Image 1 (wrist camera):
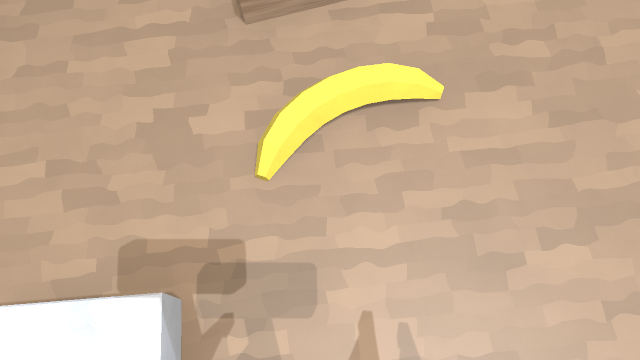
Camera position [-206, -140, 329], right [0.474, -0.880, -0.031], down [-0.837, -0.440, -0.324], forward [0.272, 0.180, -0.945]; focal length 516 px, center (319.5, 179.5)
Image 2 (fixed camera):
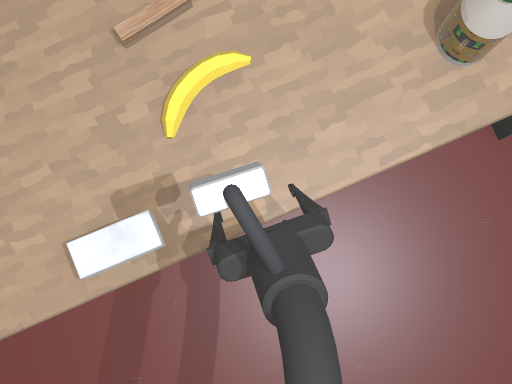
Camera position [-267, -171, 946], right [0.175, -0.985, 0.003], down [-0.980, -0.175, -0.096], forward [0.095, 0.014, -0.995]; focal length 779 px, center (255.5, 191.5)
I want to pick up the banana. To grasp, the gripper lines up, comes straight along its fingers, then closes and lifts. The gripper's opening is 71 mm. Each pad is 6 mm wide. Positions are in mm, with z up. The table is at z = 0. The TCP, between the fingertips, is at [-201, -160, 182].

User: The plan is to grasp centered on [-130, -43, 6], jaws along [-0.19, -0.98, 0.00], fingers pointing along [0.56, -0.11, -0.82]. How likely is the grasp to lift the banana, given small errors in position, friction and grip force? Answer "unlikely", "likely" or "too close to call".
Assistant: unlikely
